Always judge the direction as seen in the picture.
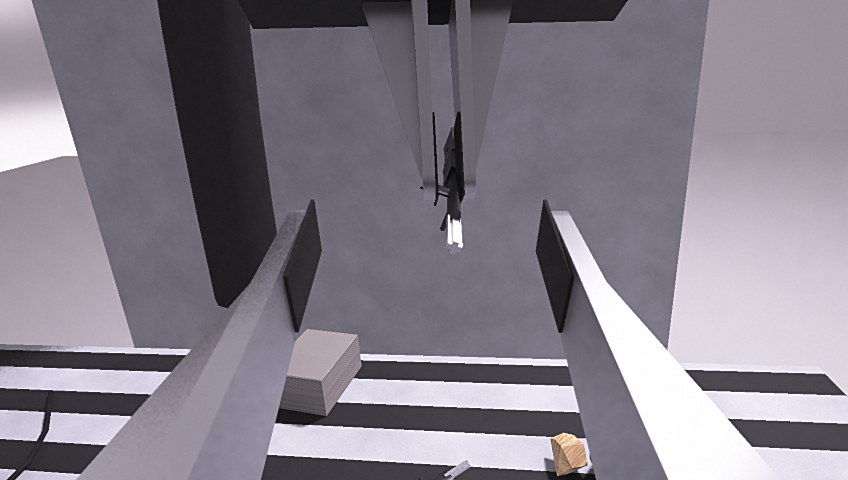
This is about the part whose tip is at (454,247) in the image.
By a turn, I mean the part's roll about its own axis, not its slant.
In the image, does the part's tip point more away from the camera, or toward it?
Toward
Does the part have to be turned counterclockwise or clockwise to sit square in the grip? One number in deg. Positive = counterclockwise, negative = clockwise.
20
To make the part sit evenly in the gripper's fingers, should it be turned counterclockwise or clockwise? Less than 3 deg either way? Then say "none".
Counterclockwise
